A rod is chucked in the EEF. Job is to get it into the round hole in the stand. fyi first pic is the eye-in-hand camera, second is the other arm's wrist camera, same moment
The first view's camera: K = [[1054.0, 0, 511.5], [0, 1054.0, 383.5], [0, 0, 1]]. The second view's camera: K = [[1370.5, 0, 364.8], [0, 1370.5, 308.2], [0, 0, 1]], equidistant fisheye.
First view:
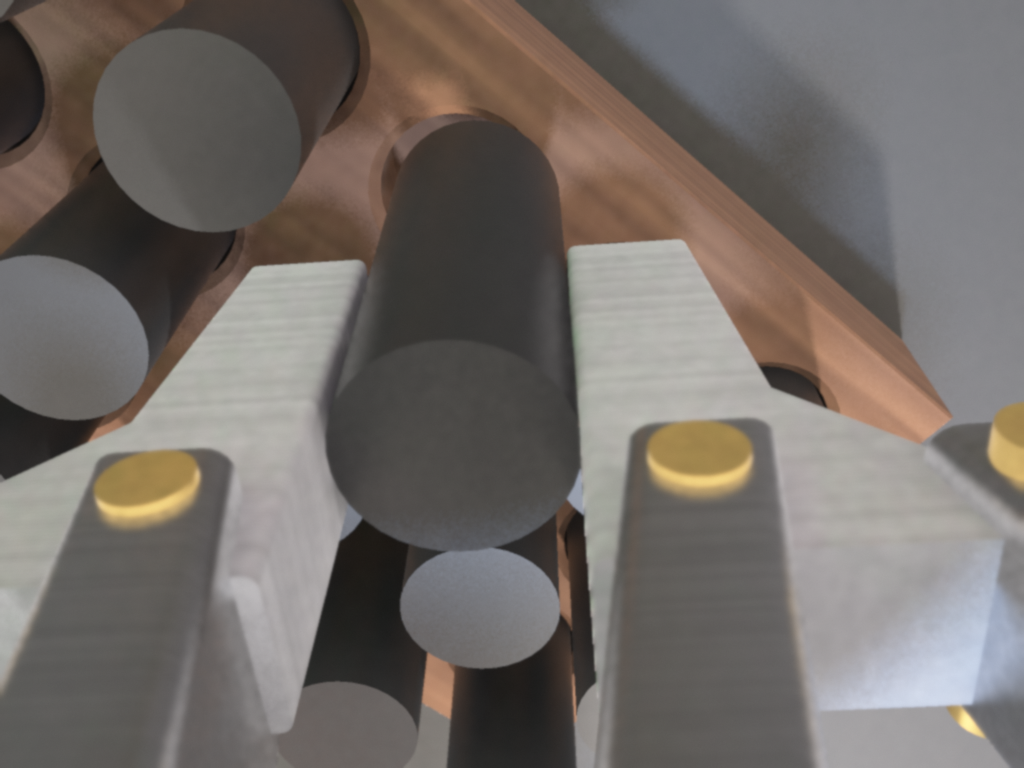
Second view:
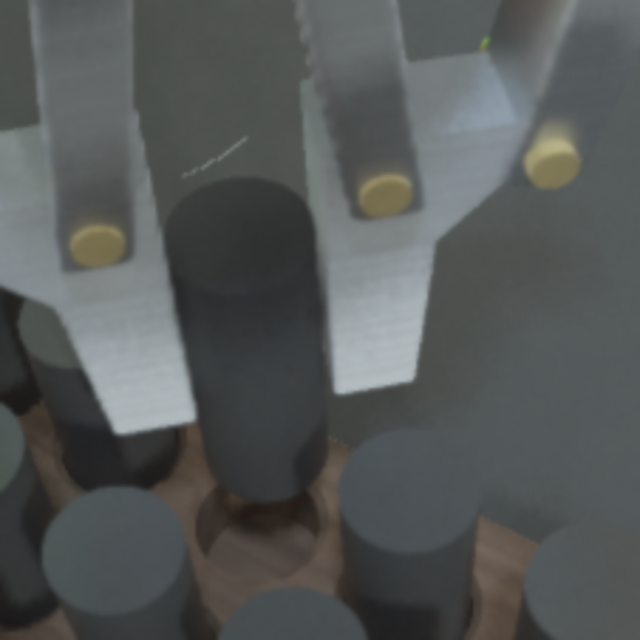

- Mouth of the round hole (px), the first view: (457, 194)
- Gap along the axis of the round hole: 11.0 mm
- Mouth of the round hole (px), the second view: (256, 520)
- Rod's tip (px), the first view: (477, 201)
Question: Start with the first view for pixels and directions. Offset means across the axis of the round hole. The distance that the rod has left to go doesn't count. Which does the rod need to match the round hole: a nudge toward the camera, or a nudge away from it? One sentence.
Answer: It needs a nudge away from the camera.
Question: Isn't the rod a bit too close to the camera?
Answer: Yes
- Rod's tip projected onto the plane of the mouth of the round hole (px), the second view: (273, 495)
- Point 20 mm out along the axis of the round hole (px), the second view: (241, 431)
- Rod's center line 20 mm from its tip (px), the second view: (253, 349)
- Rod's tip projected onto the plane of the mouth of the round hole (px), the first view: (481, 162)
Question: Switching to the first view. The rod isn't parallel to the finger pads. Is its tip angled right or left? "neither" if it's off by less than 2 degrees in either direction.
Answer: neither
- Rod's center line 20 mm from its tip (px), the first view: (467, 303)
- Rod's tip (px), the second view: (266, 447)
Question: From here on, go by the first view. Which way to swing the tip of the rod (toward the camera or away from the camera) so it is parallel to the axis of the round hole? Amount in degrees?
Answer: 1.1 degrees away
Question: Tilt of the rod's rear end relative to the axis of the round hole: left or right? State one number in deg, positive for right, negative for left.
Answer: 0.6
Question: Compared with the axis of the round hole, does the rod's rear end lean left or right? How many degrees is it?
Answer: 0.6 degrees right
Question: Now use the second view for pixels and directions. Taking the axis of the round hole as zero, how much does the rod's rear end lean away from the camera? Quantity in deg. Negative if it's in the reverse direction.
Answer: -1.2
